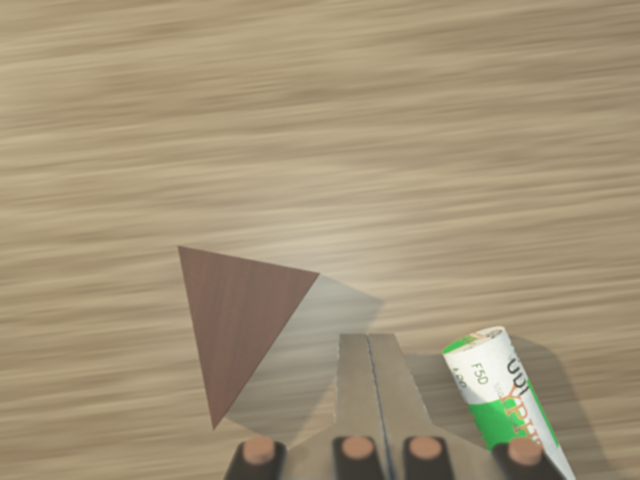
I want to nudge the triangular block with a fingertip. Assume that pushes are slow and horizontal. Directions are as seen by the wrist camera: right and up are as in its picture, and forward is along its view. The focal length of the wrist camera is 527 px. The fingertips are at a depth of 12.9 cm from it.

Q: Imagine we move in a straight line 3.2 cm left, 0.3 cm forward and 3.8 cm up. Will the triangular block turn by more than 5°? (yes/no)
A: yes

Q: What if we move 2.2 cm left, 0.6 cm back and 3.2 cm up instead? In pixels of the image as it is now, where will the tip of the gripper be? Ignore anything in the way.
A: (273, 244)

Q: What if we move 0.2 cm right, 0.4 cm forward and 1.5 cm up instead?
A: (373, 311)
